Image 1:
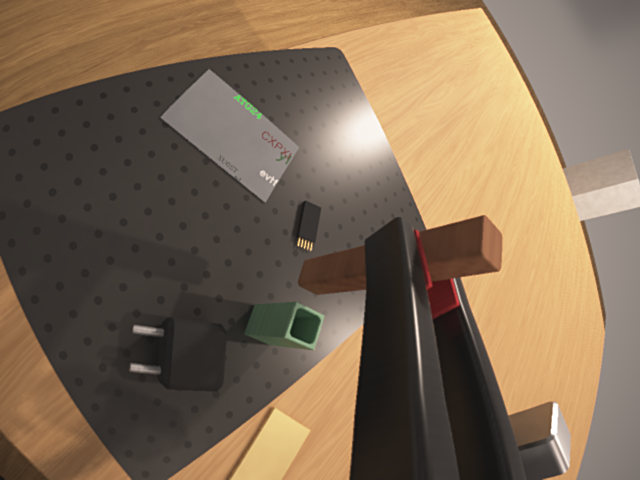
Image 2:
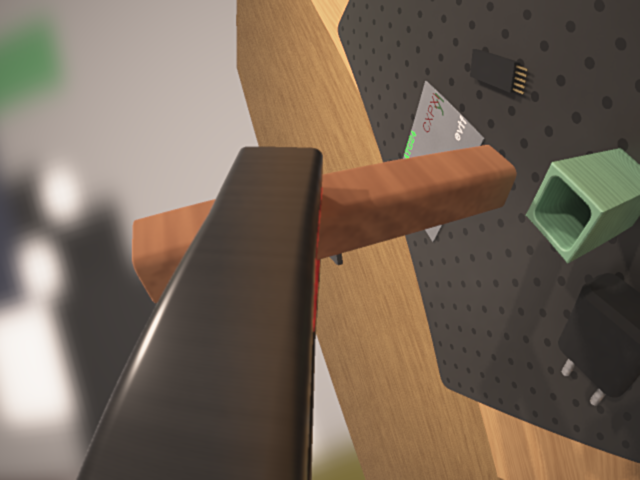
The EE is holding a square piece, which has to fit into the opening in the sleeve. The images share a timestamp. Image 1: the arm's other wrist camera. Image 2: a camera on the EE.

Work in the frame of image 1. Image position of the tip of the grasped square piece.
(311, 277)

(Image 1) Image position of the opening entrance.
(305, 326)

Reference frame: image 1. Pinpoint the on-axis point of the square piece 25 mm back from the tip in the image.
(344, 271)

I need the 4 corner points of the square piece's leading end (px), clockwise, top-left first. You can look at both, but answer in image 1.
(304, 257), (326, 270), (319, 296), (296, 285)

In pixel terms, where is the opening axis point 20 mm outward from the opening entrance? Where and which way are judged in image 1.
(330, 326)

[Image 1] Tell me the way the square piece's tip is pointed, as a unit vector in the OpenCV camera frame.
[-0.60, 0.18, 0.78]

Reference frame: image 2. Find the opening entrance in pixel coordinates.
(560, 213)

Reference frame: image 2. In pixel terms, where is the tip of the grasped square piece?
(494, 175)

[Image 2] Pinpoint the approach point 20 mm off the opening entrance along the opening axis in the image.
(512, 232)

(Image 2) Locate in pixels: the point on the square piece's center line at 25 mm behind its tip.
(429, 190)

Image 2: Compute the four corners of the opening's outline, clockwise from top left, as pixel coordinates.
(553, 172), (594, 212), (565, 254), (531, 215)

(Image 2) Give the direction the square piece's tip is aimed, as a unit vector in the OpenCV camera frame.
[0.94, -0.25, 0.25]

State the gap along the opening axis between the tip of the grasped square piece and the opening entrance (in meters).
0.0013

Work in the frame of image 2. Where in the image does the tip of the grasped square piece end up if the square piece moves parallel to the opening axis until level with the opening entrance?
(497, 175)

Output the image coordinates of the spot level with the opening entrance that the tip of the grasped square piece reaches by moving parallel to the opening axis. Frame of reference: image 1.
(310, 277)

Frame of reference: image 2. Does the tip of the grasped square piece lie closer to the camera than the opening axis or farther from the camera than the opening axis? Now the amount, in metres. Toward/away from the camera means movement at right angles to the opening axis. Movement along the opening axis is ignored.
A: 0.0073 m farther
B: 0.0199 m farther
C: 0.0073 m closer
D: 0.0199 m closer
B

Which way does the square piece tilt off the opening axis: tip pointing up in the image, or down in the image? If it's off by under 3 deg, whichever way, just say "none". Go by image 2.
none
